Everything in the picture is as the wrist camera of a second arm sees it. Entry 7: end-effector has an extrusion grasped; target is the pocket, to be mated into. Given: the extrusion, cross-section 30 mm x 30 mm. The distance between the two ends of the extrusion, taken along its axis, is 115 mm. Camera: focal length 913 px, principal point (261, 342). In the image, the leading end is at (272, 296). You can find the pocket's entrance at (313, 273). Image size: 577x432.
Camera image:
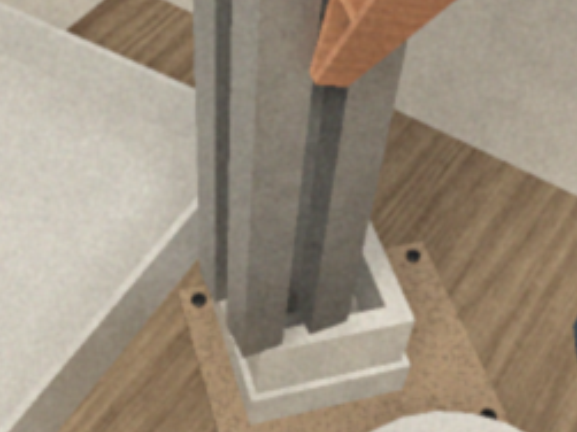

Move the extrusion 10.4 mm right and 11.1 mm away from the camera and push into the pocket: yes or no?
No. Turn the extrusion 8° clockwise, as seen from its rear end. Then make that move, and push it straight in.
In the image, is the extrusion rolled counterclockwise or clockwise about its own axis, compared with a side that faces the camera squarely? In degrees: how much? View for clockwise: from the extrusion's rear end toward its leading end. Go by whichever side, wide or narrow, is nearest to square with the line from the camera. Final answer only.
28° counterclockwise
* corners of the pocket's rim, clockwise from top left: (243, 241), (348, 220), (386, 307), (275, 331)
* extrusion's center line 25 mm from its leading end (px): (277, 237)
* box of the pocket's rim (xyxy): [243, 220, 386, 331]
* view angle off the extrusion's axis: 36°
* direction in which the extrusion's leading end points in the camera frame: [-0.04, 0.54, 0.84]
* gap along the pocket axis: 2.2 mm
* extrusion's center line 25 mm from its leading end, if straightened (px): (277, 237)
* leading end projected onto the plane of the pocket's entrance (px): (272, 301)
